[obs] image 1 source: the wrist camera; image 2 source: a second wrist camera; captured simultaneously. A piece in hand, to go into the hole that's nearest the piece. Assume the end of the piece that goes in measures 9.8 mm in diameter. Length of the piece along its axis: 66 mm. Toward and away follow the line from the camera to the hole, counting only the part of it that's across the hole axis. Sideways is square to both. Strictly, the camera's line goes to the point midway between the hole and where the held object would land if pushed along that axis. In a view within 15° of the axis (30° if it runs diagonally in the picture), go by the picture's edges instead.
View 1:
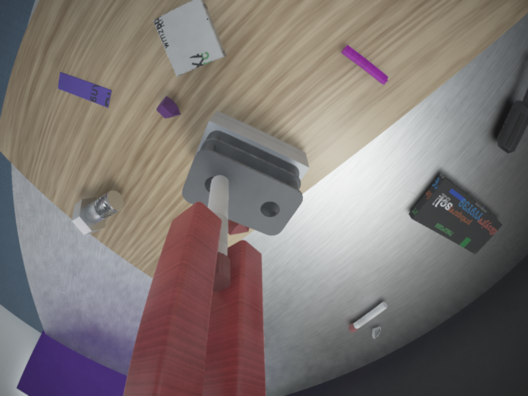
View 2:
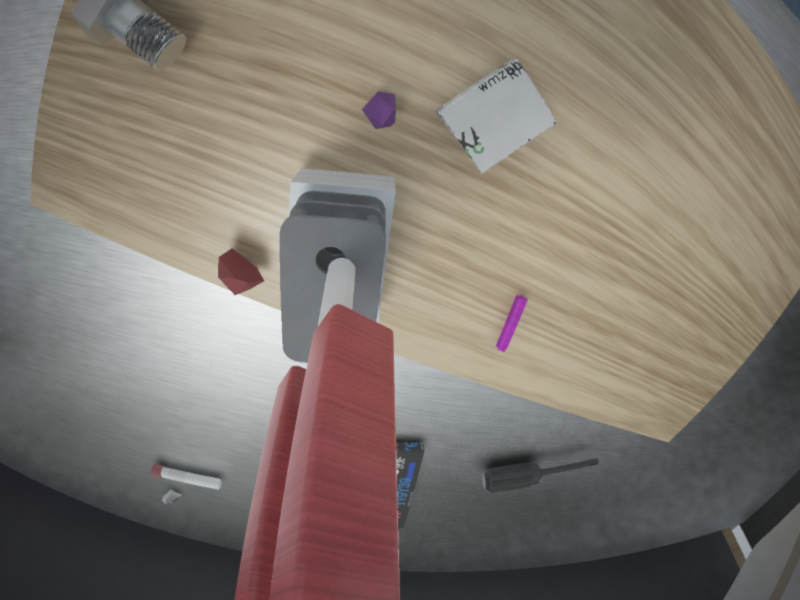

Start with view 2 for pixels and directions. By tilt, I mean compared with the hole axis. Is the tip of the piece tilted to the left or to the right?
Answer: The tip is tilted to the left.

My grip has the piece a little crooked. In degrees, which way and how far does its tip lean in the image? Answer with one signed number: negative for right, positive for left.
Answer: 2°

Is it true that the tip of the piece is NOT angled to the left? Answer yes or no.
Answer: no

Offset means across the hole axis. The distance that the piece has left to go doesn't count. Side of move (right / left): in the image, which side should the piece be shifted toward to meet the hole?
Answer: Left

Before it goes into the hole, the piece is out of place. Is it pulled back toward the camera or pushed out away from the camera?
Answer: Pushed out

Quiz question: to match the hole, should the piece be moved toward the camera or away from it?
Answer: Toward it

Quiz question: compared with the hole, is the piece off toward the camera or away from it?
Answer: Away from it

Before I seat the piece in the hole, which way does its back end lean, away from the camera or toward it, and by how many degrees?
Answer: Away from the camera, by 8 degrees.

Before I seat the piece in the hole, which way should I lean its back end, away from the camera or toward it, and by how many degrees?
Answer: Toward the camera, by 8 degrees.

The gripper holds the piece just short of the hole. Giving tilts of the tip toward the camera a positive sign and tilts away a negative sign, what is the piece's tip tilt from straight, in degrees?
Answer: +8°
